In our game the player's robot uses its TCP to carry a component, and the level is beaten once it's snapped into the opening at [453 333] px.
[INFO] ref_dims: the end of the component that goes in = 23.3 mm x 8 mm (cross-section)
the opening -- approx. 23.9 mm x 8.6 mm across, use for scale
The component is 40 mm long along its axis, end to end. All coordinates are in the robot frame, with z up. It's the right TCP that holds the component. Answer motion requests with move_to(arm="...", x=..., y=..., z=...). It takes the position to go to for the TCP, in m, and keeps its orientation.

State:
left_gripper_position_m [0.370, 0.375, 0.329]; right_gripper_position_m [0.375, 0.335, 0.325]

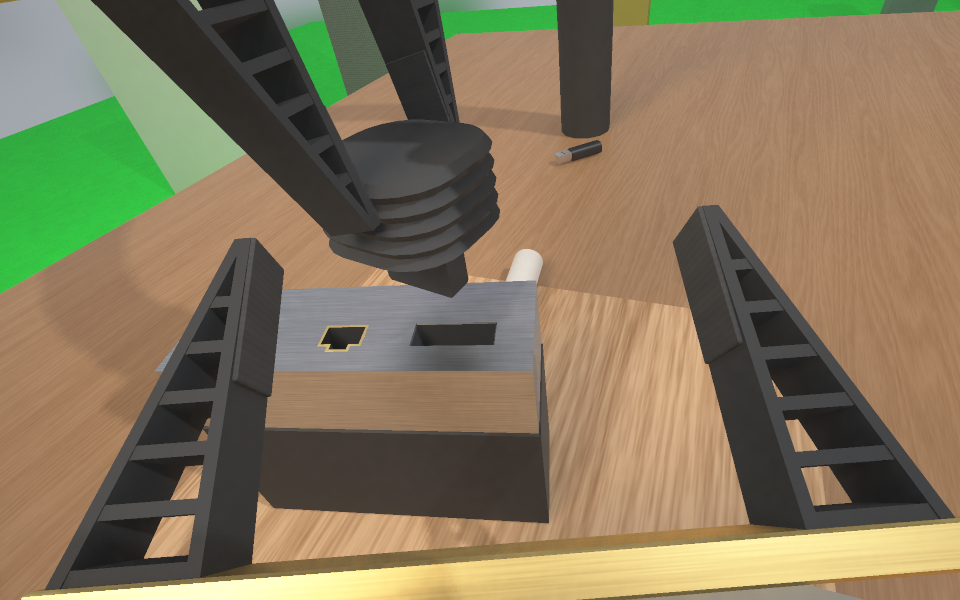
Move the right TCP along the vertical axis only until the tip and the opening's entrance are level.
move_to(arm="right", x=0.375, y=0.335, z=0.313)
